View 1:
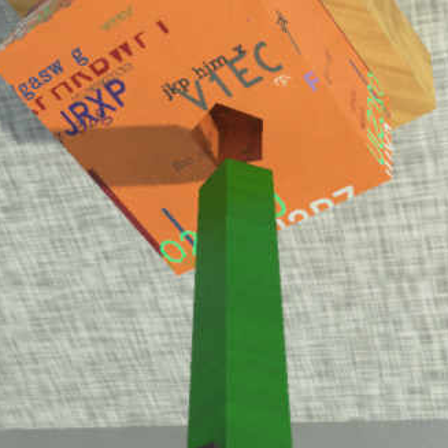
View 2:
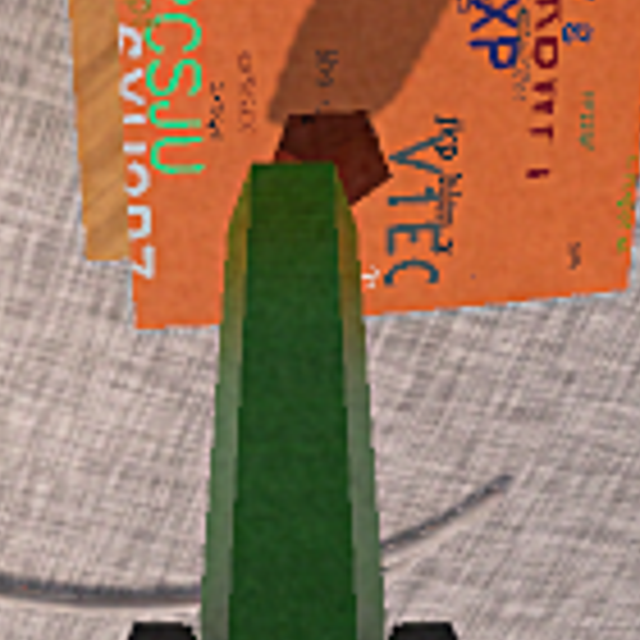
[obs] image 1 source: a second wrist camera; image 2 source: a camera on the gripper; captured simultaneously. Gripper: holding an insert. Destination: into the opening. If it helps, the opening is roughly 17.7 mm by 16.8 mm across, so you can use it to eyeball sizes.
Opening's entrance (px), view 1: (229, 137)
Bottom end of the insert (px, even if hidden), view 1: (239, 185)
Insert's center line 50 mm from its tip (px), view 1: (242, 371)
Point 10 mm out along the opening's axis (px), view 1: (222, 162)
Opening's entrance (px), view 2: (328, 162)
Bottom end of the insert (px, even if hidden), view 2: (292, 204)
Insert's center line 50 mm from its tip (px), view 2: (292, 478)
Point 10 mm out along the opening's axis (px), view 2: (339, 195)
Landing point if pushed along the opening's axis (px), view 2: (282, 166)
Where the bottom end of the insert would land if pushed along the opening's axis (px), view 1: (245, 156)
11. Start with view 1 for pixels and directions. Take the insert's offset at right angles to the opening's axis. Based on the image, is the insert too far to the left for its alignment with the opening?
No
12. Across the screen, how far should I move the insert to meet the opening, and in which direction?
4.7 mm to the left
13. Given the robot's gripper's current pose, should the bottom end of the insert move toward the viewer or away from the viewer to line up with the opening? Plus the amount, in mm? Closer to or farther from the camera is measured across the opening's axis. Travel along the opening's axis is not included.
Toward, 4.0 mm
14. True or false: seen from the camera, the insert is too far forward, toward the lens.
False
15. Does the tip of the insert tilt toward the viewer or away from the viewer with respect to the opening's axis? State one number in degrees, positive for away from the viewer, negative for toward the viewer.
0
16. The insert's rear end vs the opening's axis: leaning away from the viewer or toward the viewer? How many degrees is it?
0°
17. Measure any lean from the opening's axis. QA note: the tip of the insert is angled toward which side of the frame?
Left
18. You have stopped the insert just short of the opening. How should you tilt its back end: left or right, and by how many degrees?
Left, 9°
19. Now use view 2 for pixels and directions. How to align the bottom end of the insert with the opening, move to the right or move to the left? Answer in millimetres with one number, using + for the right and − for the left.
6.1
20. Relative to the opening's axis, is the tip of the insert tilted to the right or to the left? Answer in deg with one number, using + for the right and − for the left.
8
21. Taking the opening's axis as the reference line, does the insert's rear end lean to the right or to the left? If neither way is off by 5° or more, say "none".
Left
